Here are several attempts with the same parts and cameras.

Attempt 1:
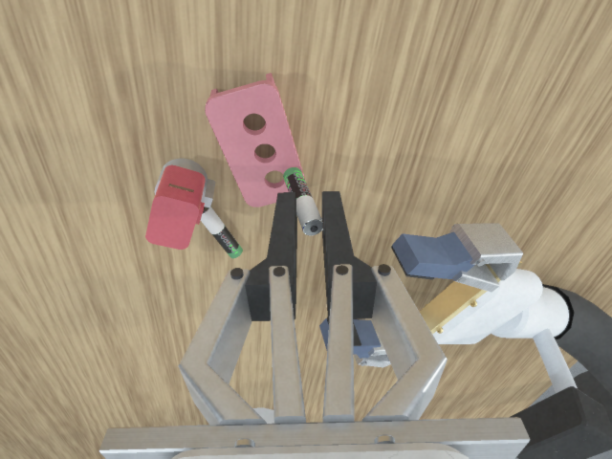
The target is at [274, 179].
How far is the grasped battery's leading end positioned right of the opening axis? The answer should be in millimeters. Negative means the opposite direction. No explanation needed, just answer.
+10

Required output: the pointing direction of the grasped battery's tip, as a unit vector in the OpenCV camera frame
[-0.26, -0.66, 0.71]

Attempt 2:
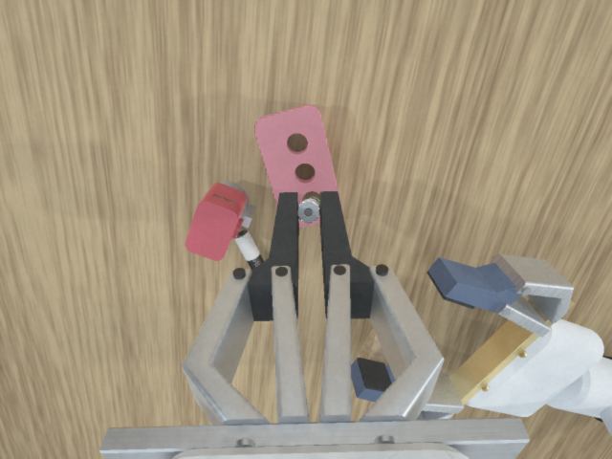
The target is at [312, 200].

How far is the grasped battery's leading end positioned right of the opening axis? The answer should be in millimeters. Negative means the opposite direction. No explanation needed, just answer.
0

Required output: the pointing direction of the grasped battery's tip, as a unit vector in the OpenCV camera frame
[0.04, -0.12, 0.99]

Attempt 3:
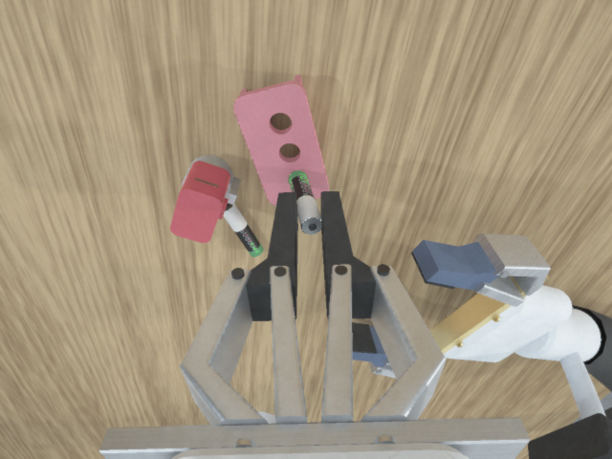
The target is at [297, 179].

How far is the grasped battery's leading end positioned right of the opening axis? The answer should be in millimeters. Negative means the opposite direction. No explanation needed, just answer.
0

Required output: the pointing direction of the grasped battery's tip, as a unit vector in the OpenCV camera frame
[-0.18, -0.60, 0.78]

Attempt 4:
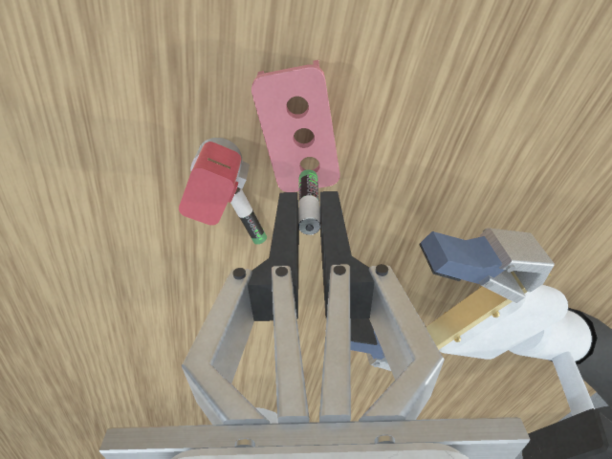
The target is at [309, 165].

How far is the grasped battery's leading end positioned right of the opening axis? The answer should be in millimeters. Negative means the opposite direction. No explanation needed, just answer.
-1

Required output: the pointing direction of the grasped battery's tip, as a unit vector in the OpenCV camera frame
[-0.02, -0.62, 0.78]

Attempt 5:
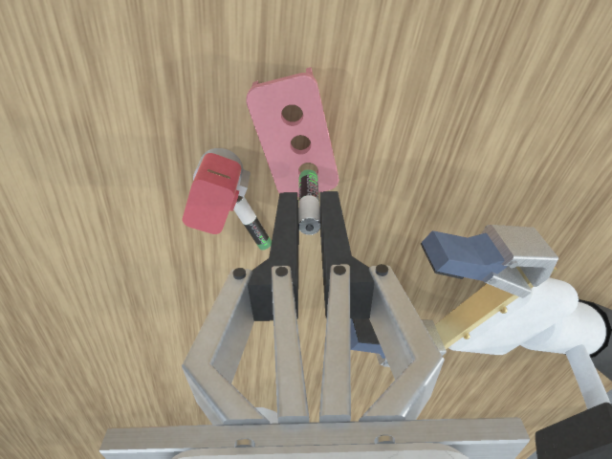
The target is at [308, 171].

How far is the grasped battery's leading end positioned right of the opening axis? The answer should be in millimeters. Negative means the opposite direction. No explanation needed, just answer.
0

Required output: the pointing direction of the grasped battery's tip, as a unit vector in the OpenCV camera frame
[-0.02, -0.62, 0.78]

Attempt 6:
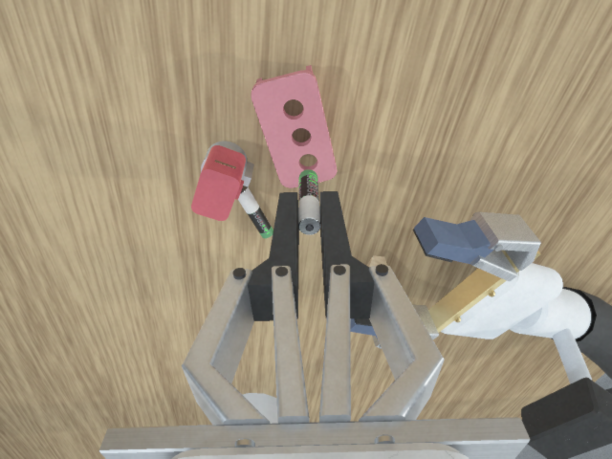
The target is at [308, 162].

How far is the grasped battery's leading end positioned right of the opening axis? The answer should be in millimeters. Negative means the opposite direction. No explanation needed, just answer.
0

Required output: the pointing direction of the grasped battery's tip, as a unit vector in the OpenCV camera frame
[-0.02, -0.62, 0.78]
